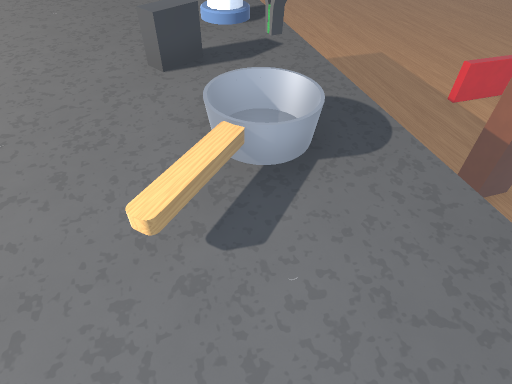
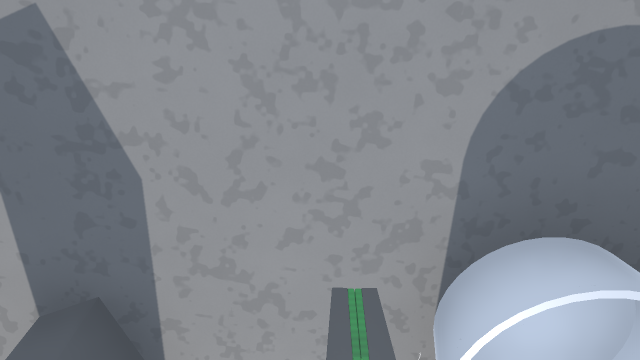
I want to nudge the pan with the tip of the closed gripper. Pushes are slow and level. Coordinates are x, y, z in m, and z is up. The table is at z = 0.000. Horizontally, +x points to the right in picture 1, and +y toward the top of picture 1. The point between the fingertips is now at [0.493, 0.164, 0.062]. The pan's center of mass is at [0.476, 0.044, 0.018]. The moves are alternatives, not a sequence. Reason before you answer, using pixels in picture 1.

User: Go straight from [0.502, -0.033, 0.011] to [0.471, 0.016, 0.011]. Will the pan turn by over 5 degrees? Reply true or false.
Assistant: Center of mass: [258, 123]
Path: [290, 182] to [252, 146]
Looking along the push, its line passes 0.018 m left of the center of mass.
Pushing on the left turns it clockwise.
Answer: true

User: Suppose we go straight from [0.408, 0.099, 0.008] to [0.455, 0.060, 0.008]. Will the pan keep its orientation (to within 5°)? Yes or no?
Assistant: Center of mass: [258, 123]
Path: [195, 104] to [236, 124]
Looking along the push, its line passes 0.001 m right of the center of mass.
That leaves almost no lever to turn it.
Answer: Yes
